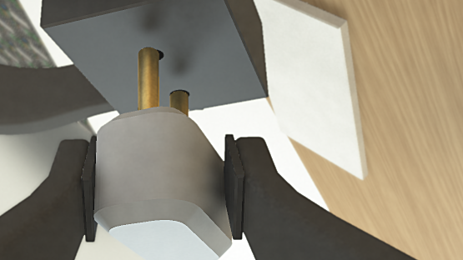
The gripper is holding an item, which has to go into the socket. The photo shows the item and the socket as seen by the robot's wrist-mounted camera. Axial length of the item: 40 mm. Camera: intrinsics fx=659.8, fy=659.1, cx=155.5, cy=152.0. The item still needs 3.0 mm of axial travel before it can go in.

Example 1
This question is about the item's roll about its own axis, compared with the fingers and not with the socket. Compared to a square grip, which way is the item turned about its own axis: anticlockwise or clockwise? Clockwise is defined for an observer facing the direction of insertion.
Anticlockwise

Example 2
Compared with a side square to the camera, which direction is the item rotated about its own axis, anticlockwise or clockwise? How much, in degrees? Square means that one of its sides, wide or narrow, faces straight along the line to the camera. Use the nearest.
Anticlockwise, 21°

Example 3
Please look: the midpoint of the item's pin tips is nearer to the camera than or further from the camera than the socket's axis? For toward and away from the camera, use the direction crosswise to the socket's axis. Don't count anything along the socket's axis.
Nearer

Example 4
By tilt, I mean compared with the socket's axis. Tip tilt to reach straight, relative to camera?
2° toward the camera.

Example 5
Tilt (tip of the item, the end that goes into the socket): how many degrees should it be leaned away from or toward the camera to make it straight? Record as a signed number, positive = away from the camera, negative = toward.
-2°

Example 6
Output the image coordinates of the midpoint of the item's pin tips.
(164,74)

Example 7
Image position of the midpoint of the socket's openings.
(166,76)

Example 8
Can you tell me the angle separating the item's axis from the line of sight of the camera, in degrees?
57°

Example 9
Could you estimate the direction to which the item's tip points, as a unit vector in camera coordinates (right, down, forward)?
[-0.01, -0.90, 0.44]

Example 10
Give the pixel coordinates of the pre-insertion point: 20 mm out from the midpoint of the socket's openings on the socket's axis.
(168,153)

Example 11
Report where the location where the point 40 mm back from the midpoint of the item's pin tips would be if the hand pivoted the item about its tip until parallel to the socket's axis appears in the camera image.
(167,246)

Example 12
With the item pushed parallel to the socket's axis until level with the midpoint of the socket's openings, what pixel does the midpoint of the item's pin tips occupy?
(164,62)

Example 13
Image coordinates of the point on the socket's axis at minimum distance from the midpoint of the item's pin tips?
(167,87)
